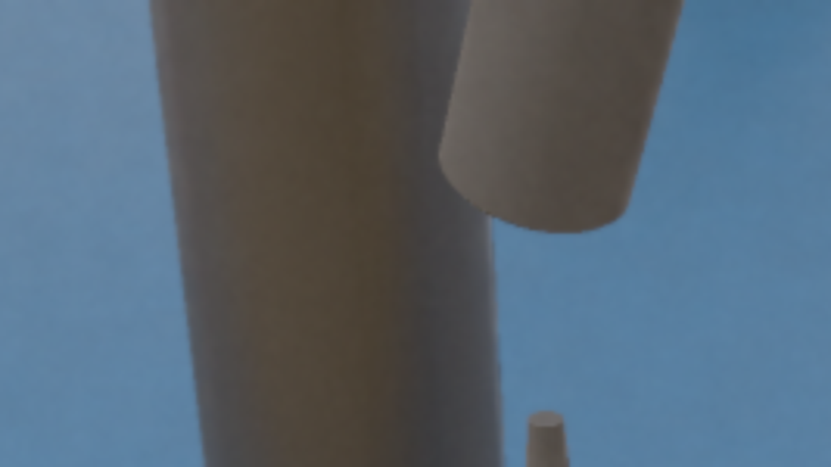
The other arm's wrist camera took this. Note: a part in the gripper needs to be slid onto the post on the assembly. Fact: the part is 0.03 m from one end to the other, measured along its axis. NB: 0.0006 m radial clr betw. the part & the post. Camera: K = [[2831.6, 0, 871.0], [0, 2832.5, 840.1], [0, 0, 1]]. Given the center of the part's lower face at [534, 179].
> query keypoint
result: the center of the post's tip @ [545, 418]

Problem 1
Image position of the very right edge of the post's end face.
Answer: [563, 418]
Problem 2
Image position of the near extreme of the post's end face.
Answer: [546, 426]
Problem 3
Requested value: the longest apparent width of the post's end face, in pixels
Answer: 36 px
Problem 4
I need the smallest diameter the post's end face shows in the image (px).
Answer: 16 px
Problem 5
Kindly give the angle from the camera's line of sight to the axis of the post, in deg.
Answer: 63.8 degrees
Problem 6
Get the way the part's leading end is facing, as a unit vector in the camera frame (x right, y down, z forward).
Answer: [-0.29, 0.69, 0.67]
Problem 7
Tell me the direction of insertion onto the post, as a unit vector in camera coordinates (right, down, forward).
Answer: [-0.02, 0.82, 0.57]
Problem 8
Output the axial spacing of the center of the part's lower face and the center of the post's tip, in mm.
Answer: 13.0 mm
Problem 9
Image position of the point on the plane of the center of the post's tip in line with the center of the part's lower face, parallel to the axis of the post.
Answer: [545, 418]
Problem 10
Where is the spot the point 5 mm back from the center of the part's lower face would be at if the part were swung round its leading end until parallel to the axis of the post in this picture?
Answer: [529, 80]
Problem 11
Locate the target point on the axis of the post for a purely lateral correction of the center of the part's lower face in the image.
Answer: [534, 180]
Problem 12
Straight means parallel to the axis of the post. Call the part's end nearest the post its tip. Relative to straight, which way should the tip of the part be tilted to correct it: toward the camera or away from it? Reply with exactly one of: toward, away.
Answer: toward
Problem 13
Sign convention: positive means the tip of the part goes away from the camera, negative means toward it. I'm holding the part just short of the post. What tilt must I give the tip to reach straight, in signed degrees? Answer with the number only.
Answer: -11.2
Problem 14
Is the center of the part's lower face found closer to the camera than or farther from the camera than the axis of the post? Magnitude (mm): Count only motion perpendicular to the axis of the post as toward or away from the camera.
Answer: farther, 0.1 mm
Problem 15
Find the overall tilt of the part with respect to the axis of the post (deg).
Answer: 17.9 degrees
